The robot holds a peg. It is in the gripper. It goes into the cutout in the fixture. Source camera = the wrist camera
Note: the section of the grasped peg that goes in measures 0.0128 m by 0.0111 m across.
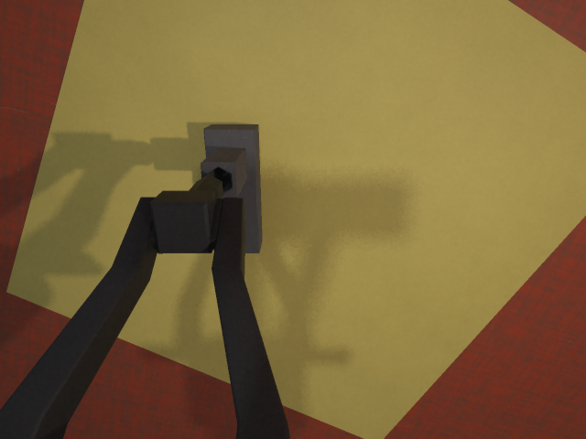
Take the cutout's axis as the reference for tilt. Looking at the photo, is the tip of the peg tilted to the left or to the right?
To the left.
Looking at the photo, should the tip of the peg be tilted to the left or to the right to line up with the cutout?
To the right.
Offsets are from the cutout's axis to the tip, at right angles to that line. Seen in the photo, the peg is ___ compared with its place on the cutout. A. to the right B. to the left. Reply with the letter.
B
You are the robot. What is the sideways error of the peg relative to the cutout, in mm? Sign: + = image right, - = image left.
-1 mm
